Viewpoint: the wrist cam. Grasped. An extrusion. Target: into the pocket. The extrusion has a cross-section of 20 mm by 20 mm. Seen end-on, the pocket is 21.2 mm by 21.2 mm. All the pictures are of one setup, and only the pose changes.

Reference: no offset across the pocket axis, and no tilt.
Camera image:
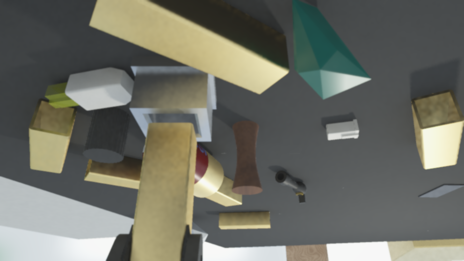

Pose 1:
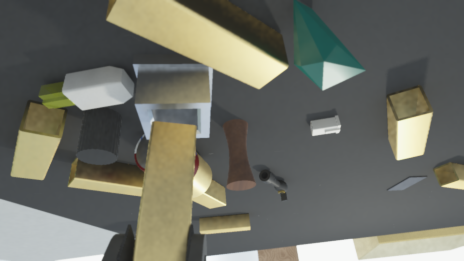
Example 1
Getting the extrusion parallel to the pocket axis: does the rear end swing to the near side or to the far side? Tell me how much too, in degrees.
near side, 2.4°
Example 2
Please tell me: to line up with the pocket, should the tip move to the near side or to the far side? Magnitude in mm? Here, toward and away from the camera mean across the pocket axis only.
far side, 2.3 mm
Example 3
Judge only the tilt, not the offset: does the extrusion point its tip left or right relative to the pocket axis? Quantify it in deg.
right, 4.3°
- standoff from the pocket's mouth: 7.1 mm

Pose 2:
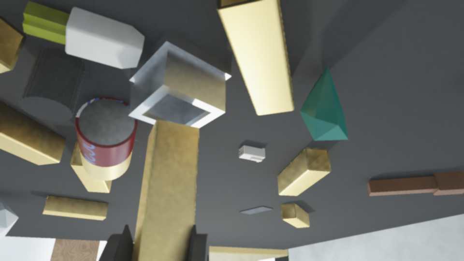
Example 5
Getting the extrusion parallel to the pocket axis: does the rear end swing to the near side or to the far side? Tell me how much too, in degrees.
near side, 0.1°
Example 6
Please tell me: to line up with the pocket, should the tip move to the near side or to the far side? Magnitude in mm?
near side, 2.9 mm
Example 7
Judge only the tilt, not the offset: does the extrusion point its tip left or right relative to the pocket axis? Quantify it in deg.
left, 0.1°
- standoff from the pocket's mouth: 8.9 mm

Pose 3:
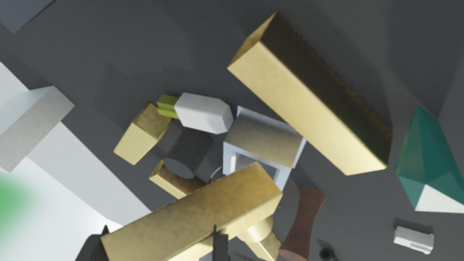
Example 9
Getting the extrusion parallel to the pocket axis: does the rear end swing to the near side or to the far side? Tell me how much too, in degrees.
far side, 7.8°
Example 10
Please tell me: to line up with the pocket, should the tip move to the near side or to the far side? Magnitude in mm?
far side, 4.3 mm
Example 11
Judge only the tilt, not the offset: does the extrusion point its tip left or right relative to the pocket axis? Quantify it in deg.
right, 33.3°
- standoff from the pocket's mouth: 7.5 mm

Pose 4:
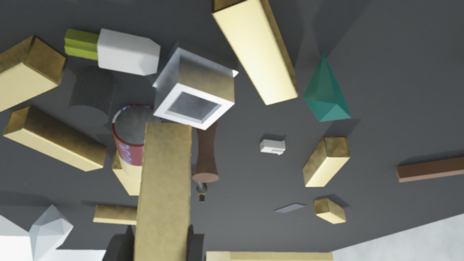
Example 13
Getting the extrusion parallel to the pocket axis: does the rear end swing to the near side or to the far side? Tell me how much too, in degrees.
near side, 1.7°
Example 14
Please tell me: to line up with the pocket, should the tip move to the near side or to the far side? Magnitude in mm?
far side, 12.6 mm
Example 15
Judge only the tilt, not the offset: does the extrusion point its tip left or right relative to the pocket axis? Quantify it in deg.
left, 1.6°
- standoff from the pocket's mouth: 23.1 mm

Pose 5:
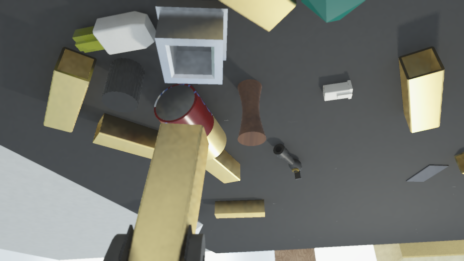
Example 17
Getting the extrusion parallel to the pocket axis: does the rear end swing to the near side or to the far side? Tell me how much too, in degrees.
near side, 3.6°
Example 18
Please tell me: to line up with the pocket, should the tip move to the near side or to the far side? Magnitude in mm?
near side, 4.8 mm
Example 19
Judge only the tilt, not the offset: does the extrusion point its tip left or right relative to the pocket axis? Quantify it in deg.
right, 5.5°
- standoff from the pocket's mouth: 41.4 mm

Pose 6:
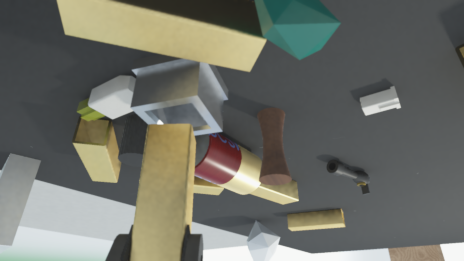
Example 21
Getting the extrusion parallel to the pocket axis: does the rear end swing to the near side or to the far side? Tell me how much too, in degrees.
far side, 0.6°
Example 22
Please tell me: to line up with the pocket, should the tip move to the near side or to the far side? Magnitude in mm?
near side, 1.3 mm
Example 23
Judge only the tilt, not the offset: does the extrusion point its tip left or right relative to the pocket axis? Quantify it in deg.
left, 1.0°
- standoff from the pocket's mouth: 7.5 mm

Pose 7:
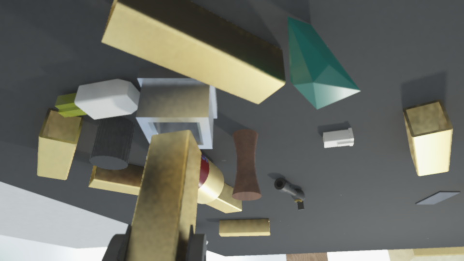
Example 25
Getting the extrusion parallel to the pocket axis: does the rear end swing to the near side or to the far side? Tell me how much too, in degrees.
far side, 11.8°
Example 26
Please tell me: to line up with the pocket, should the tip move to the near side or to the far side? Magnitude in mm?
near side, 2.2 mm
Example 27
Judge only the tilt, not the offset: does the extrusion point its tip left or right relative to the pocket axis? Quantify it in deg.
right, 2.3°
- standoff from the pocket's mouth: 4.8 mm
